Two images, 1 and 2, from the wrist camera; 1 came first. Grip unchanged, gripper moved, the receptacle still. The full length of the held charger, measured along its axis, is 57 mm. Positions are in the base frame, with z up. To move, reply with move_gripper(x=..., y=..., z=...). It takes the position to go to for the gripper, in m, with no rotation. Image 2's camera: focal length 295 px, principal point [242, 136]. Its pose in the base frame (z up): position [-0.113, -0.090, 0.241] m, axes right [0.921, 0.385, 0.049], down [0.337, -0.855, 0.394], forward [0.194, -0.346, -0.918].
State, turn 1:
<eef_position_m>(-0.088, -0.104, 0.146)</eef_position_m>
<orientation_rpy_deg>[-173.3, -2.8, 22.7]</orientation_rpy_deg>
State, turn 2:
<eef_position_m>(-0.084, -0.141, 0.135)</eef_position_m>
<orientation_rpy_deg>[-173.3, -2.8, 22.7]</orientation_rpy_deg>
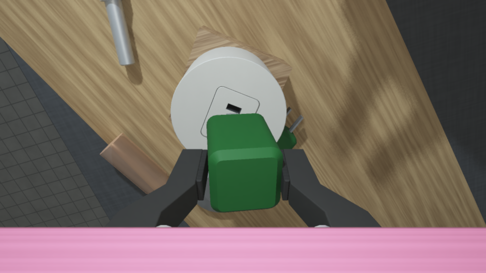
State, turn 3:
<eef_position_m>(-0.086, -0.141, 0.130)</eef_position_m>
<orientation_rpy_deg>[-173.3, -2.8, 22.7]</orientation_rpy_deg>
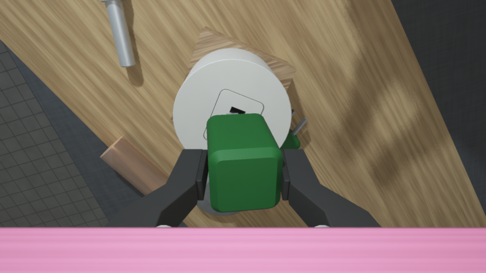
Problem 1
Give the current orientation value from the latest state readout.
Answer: [-173.3, -2.8, 22.7]

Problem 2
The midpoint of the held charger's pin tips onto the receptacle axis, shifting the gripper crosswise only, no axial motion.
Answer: move_gripper(x=-0.085, y=-0.141, z=0.130)

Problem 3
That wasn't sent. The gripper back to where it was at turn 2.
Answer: move_gripper(x=-0.084, y=-0.141, z=0.135)
